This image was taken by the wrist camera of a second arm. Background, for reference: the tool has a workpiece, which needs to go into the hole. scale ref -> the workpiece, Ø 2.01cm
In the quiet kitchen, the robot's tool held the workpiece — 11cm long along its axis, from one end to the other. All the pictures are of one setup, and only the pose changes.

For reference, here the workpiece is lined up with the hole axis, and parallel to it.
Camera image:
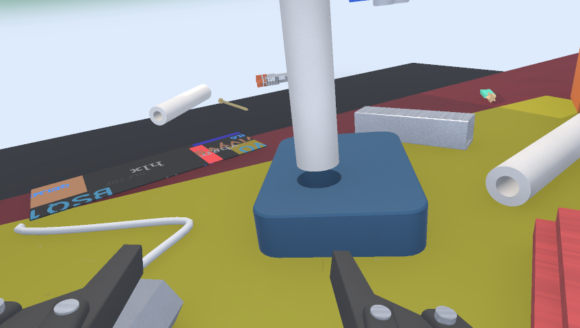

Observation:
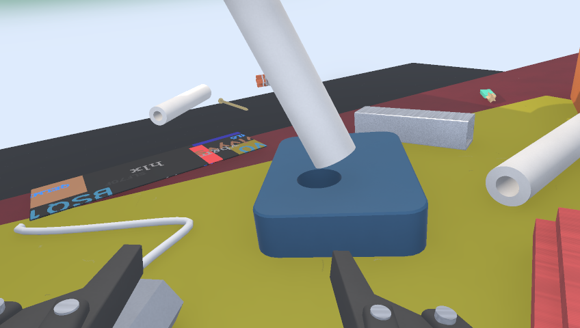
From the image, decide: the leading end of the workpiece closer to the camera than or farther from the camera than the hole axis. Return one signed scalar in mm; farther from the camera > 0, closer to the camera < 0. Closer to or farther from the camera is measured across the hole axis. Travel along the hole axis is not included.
-7.6

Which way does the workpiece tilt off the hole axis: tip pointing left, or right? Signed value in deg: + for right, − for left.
23

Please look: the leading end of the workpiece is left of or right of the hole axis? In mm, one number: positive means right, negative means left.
8.1

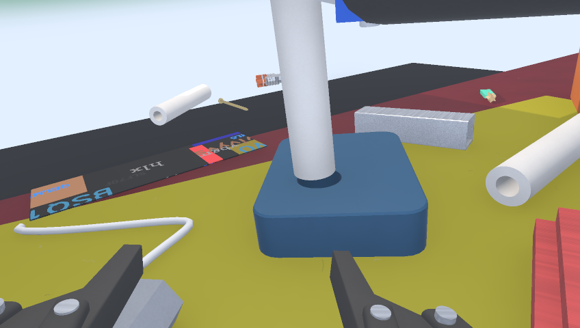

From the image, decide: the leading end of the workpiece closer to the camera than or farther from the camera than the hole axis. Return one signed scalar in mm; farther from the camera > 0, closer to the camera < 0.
1.6

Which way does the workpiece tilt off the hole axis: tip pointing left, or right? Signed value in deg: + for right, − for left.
1

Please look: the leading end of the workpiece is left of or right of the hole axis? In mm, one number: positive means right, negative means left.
-1.9

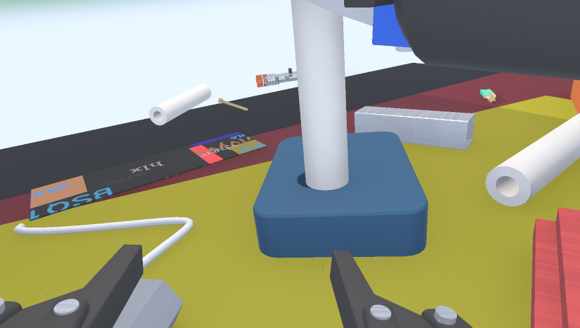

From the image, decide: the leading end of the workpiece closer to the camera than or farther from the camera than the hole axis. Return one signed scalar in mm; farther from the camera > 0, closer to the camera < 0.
-4.2

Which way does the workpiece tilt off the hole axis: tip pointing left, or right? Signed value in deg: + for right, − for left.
-1

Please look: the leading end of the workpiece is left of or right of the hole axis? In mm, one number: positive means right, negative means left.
3.7

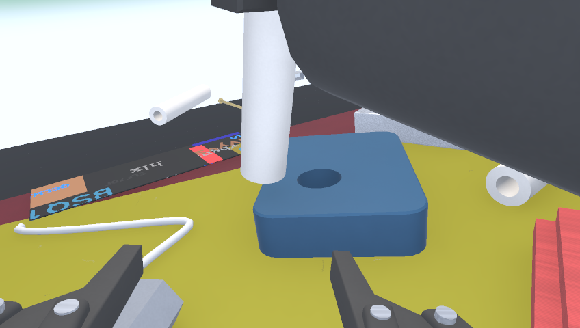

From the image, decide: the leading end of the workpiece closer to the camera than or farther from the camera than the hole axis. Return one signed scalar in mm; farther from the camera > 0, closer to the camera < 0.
-10.4

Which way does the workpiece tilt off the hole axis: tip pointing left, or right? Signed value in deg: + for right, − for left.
-11

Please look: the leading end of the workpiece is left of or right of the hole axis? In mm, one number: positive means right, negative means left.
-25.5

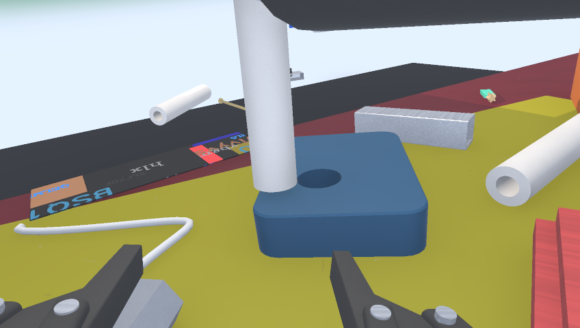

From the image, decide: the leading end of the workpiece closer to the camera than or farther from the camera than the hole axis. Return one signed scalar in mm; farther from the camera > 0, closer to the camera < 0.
-7.9

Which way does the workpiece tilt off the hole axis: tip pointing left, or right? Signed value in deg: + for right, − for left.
-2

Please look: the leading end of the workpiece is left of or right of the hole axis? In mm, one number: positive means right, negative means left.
-20.8

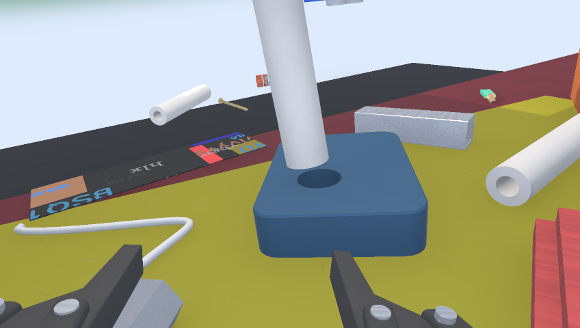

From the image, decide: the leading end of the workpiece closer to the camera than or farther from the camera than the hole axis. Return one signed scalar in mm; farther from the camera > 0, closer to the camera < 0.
-1.9

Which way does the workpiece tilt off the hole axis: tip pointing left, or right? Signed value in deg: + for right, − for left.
5

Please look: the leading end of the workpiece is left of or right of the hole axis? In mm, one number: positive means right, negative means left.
-4.7
